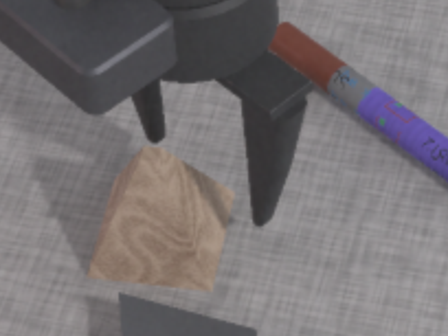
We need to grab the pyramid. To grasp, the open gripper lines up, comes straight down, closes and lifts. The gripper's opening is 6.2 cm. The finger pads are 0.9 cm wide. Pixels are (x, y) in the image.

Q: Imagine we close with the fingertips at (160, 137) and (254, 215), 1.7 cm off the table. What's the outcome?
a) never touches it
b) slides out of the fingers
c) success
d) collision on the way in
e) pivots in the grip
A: b
